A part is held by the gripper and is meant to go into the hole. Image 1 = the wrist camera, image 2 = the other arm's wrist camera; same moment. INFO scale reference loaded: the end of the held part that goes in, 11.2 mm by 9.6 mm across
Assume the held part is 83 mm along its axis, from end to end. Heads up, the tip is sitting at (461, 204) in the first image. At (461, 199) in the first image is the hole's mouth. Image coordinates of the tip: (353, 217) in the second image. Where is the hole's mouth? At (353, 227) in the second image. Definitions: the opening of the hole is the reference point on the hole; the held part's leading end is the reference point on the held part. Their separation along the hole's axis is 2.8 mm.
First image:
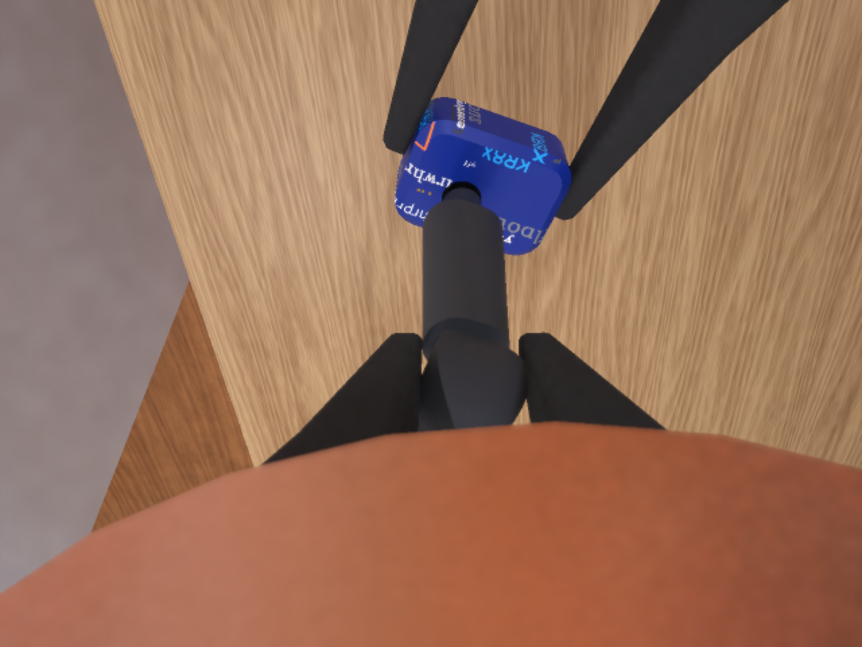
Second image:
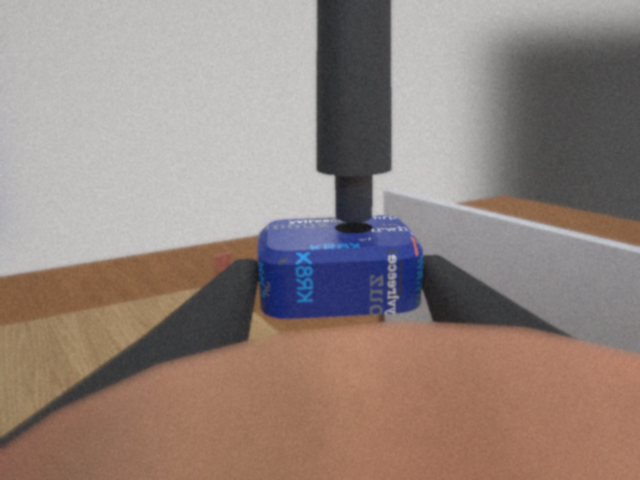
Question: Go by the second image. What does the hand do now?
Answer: It's lined up and straight, so slide it straight in.
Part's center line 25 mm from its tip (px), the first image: (463, 259)
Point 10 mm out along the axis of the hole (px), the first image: (462, 219)
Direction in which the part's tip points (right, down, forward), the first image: [0.01, -0.61, 0.80]
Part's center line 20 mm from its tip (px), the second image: (353, 139)
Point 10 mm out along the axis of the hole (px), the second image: (353, 189)
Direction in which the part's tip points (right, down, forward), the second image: [0.01, 0.94, 0.33]
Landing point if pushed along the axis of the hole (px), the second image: (353, 227)
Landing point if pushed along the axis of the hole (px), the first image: (461, 199)
